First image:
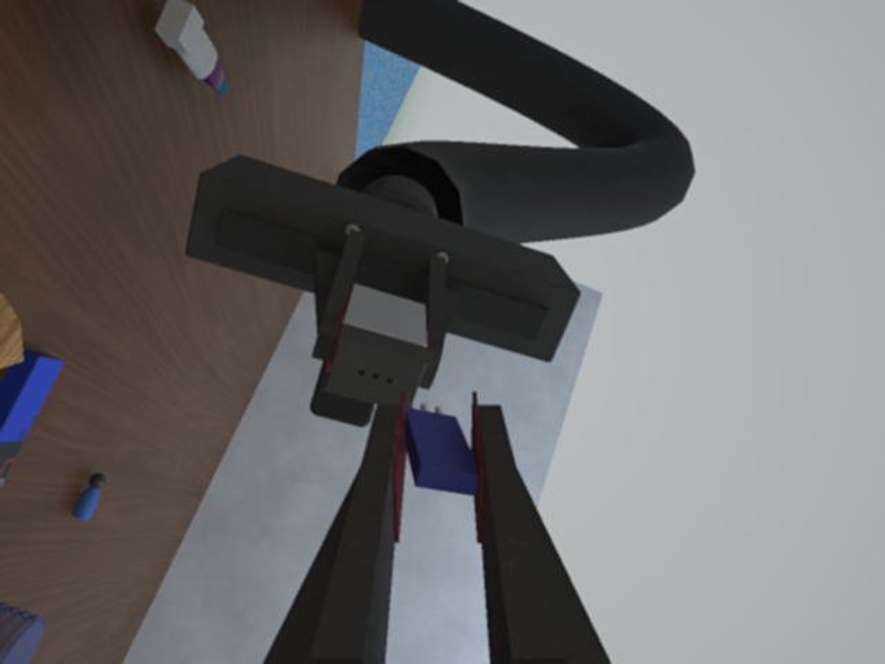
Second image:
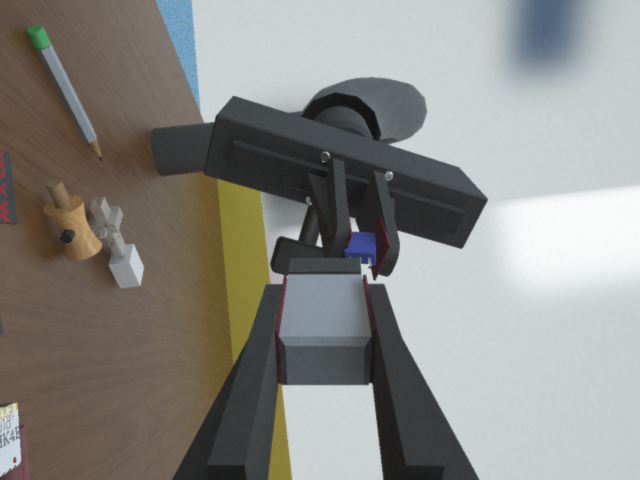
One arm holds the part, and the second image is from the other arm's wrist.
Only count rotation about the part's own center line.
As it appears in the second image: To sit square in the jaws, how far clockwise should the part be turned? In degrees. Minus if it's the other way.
+15
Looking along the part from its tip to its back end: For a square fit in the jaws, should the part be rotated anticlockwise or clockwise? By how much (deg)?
15 degrees clockwise
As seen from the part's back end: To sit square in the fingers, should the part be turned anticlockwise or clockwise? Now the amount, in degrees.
15 degrees anticlockwise
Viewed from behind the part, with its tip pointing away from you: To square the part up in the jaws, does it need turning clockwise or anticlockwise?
anticlockwise
